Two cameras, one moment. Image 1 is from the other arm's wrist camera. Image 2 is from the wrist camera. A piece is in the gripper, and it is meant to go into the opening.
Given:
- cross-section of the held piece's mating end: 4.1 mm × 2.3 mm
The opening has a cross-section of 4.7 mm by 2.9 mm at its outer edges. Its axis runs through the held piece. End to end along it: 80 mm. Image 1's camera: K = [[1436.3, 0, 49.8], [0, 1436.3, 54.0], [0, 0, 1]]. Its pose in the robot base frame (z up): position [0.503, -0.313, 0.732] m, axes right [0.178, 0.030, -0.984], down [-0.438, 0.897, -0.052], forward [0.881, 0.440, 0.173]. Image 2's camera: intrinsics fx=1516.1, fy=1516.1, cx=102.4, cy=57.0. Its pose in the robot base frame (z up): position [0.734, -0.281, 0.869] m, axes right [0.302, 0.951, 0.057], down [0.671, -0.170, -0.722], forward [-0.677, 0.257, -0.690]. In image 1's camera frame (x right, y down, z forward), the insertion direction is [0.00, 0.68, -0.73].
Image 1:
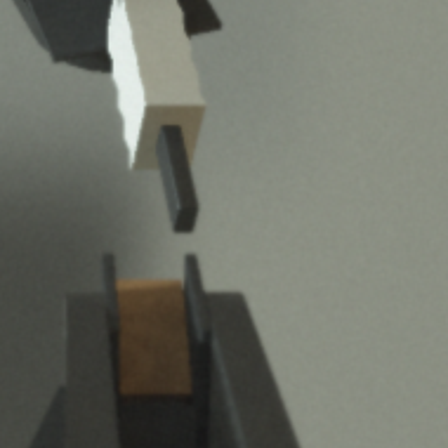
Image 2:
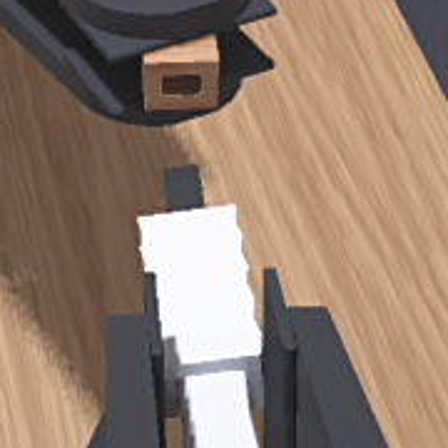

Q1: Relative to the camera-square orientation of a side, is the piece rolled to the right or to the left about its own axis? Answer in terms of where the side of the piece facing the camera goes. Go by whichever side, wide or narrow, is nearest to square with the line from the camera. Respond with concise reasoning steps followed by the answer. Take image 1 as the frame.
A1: Across its tip, its midline runs from [175, 220] to [197, 220]
Square to the camera, that would run from [175, 223] to [197, 218]
So it's rolled about 18° to the right
Answer: right

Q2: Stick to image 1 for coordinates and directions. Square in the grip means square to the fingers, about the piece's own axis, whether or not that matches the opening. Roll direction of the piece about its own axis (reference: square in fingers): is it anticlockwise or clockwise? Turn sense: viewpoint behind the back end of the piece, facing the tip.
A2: anticlockwise

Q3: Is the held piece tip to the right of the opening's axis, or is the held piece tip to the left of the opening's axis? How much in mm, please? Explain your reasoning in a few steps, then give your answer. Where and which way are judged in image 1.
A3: Tip at [186, 220], opening at [145, 305]
Gap along the axis ≈ 10.5 mm
Pushed straight in, it lands at [193, 301]
Its miss has a component of 48.4 px to the right
Scale that way ≈ 10.11 px/mm
Offset = 48.4 / 10.11 = 4.8 mm
Answer: right, 4.8 mm

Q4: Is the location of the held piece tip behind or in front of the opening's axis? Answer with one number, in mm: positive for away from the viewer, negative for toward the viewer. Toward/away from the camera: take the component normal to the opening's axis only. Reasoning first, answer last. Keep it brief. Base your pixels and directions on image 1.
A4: Image 1: tip at [186, 220], opening at [145, 305]
Image 2: tip at [181, 174], opening at [181, 85]
Let g be the gap along the axis, d the offset away from image 1's camera, and s the offset to the right in image 1
s ≈ 4.8 mm
In image 1 it looks 8.5 mm out along the axis: 0.8 g - 0.6 d + 0.01 s = 8.5
In image 2 it looks -1.1 mm across the axis (right is positive): 0.98 d - 0.19 s = -1.1
Solving: g = 10.4 mm, d = -0.2 mm
Answer: -0.2

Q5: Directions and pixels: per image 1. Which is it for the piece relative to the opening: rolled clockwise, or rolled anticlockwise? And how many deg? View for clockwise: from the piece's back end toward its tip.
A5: anticlockwise, 6°

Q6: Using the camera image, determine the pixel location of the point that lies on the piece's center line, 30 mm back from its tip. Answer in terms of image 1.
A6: [144, 32]

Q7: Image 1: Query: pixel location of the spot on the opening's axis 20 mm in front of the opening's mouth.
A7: [136, 158]

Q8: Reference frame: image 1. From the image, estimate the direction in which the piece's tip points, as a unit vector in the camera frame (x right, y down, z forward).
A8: [0.10, 0.67, -0.74]

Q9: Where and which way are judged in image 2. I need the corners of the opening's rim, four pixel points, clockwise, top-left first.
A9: [161, 76], [201, 74], [201, 95], [161, 96]

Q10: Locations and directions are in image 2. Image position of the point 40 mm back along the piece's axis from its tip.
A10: [216, 421]

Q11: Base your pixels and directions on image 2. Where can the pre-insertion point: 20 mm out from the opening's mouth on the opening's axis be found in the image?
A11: [193, 196]

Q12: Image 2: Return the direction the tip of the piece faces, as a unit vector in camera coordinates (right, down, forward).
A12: [-0.03, -0.48, 0.87]

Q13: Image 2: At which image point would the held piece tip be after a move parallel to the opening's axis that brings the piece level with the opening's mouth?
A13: [175, 118]
